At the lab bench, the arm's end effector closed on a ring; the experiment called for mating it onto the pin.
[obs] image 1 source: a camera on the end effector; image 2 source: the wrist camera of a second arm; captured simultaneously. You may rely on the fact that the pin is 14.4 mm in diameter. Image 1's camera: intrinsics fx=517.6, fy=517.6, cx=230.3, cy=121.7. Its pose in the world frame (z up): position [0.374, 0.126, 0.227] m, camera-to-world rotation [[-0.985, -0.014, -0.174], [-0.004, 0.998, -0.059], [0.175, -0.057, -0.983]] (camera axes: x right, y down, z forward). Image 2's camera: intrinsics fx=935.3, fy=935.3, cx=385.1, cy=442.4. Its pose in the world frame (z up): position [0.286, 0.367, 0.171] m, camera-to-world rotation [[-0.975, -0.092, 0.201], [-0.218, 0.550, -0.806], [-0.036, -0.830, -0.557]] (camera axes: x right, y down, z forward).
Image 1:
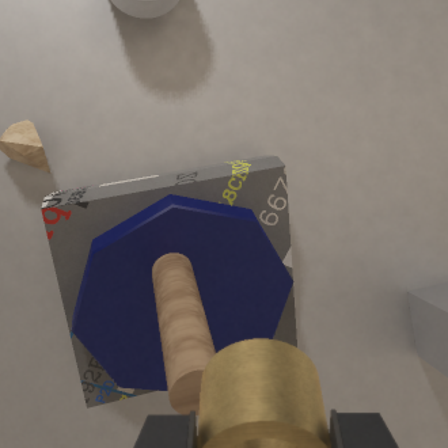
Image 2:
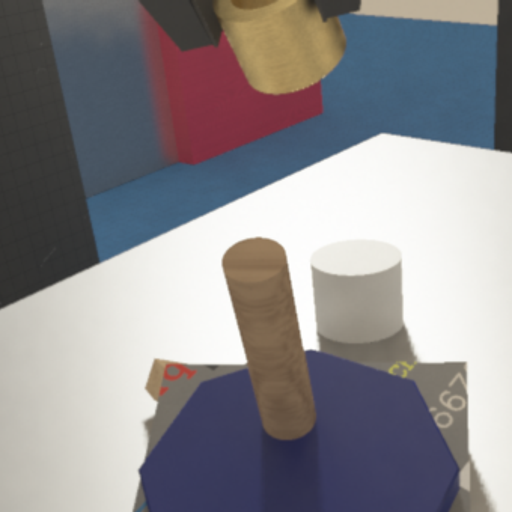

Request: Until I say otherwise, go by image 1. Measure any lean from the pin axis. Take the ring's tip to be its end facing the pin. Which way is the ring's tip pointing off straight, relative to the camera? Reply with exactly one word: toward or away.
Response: toward
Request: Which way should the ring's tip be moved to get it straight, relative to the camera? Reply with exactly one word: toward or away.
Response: away
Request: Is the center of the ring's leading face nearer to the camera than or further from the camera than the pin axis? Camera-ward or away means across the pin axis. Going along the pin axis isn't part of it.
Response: Nearer
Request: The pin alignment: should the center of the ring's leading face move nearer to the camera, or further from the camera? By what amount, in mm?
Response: 26.9 mm further
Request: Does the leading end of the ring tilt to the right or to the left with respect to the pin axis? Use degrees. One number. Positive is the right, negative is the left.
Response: 14.0
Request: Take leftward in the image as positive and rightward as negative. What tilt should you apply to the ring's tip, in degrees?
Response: 14.0°
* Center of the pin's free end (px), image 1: (197, 393)
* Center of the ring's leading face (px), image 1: (260, 383)
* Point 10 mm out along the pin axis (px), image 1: (204, 425)
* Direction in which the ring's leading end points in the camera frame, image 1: [0.01, -0.37, 0.93]
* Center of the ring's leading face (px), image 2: (296, 58)
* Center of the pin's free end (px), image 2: (254, 259)
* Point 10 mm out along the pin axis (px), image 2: (246, 223)
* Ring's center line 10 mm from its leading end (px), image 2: (278, 16)
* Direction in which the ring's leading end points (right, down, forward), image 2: [0.29, 0.52, 0.80]
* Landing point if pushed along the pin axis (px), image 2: (312, 174)
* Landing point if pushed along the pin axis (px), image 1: (226, 290)
